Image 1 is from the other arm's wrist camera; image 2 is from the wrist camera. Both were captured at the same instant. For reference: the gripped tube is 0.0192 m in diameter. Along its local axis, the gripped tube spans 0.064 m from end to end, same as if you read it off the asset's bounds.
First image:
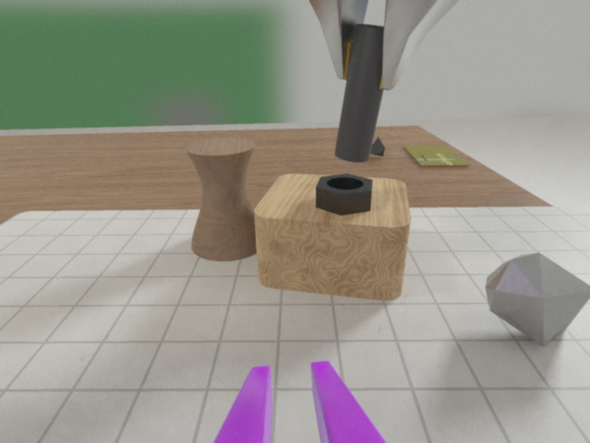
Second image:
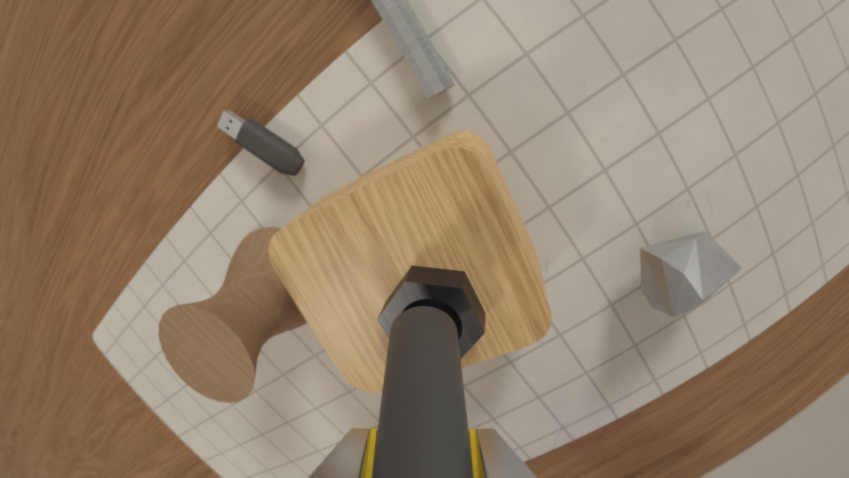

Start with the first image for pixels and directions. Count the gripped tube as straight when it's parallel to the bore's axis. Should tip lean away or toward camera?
toward
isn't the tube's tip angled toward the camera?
no
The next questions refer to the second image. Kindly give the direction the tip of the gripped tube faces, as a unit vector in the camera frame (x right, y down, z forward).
[0.00, -0.35, 0.94]
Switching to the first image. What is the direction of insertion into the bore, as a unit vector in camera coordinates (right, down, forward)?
[0.01, 0.91, 0.42]
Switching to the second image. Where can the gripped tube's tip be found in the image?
[423, 335]
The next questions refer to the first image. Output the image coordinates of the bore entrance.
[344, 183]
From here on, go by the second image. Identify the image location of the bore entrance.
[430, 326]
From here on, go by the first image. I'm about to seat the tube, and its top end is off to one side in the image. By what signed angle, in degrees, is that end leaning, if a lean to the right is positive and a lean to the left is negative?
7.4°
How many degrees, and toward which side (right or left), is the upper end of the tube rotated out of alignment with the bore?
7.4° to the right
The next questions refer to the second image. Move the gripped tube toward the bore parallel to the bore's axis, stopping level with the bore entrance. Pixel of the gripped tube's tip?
[430, 310]
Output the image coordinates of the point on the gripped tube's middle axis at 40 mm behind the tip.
[422, 438]
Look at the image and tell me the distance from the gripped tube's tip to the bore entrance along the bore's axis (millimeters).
14 mm
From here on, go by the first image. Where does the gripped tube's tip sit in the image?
[351, 155]
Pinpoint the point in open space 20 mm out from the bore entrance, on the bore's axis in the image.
[346, 147]
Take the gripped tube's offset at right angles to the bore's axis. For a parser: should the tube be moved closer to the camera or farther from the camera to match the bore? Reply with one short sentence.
It should be moved closer to the camera.
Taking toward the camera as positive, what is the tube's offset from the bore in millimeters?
-5 mm
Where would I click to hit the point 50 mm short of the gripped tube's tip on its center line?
[369, 58]
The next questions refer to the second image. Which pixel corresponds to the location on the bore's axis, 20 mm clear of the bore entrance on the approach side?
[420, 364]
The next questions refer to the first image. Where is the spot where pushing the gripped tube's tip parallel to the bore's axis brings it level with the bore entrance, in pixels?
[350, 180]
